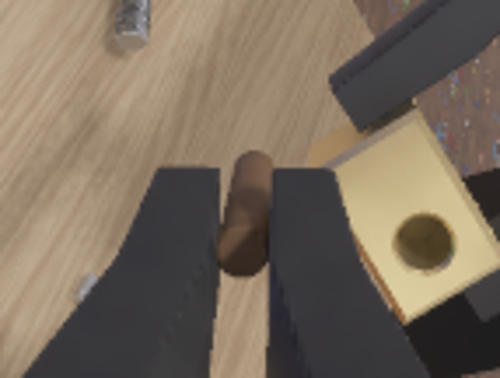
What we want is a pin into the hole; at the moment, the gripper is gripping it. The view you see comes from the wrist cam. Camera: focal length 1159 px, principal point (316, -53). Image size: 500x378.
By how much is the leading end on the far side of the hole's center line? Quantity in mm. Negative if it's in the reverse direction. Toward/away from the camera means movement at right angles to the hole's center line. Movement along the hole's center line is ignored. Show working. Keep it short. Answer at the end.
Leading end at (254, 170), hole at (424, 244)
Gap along the axis ≈ 0.2 mm
Pushed straight in, it lands at (254, 170)
Its miss has a component of 96.4 px towards the camera
Scale that way ≈ 6.33 px/mm
Offset = 96.4 / 6.33 = 15.2 mm
Answer: -15.2
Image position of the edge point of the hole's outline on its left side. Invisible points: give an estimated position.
(396, 248)
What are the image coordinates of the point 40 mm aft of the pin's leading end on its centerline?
(242, 249)
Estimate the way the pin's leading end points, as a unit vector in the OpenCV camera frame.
[-0.02, -0.05, 1.00]
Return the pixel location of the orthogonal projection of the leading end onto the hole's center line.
(424, 244)
